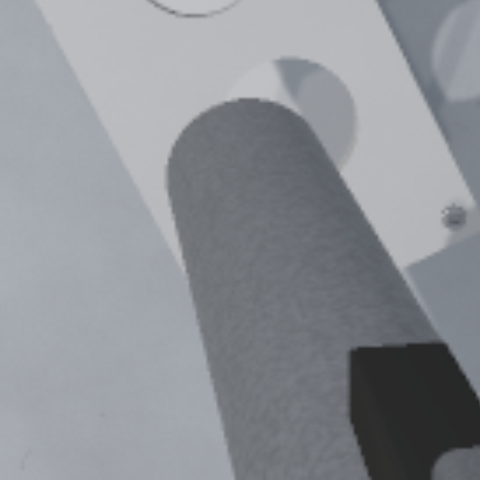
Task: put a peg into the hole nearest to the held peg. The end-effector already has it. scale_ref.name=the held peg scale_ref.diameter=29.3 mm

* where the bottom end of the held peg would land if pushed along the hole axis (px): (240, 133)
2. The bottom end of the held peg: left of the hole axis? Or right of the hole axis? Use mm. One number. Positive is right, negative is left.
-10
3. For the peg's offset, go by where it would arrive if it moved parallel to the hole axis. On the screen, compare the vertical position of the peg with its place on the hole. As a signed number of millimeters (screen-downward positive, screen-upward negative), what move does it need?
-2 mm
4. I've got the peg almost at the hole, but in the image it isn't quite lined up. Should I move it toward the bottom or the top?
top
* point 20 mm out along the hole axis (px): (295, 144)
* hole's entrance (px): (288, 127)
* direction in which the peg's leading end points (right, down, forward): [-0.05, -0.37, 0.93]
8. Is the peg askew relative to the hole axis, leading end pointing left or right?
left
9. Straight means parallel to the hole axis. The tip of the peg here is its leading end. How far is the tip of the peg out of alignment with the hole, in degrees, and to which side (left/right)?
7 degrees, left
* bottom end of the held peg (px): (245, 175)
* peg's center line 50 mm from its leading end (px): (295, 296)
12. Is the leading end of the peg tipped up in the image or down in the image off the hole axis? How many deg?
up, 8 deg
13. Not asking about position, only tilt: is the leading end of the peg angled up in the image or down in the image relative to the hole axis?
up
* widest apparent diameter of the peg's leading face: 161 px
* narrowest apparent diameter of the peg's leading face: 147 px
